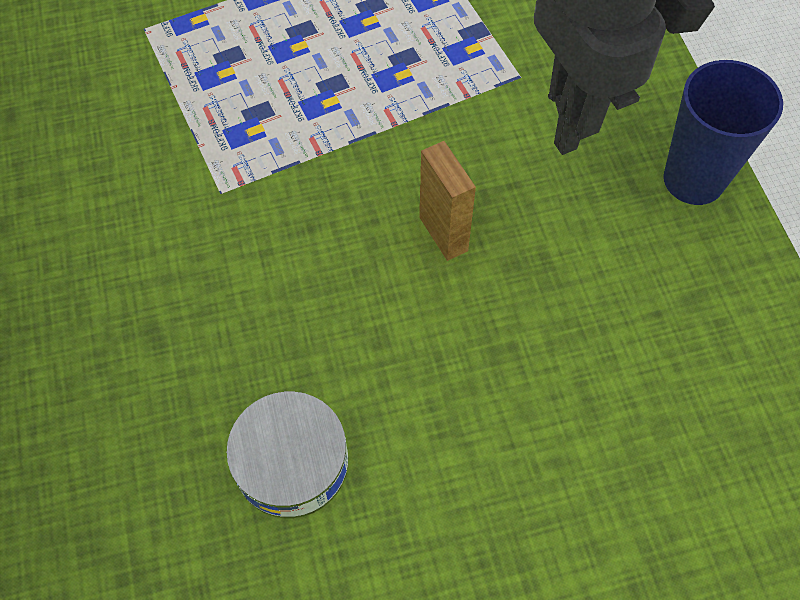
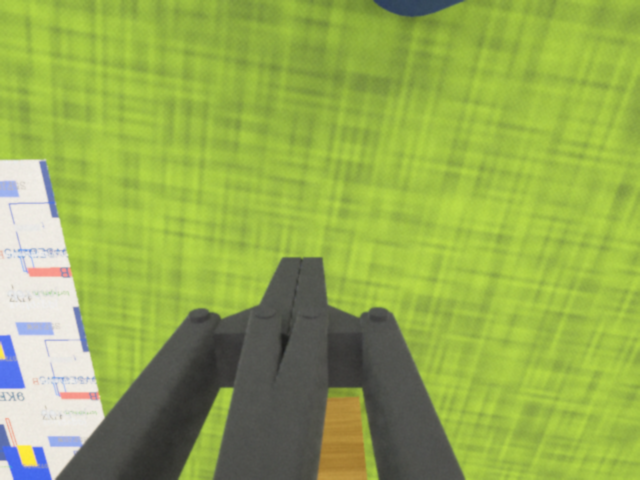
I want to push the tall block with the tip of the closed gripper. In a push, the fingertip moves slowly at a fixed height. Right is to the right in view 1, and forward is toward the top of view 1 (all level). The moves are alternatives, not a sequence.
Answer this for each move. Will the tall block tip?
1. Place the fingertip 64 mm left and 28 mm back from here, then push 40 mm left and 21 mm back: Yes
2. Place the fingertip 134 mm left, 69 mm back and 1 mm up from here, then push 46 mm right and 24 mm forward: Yes
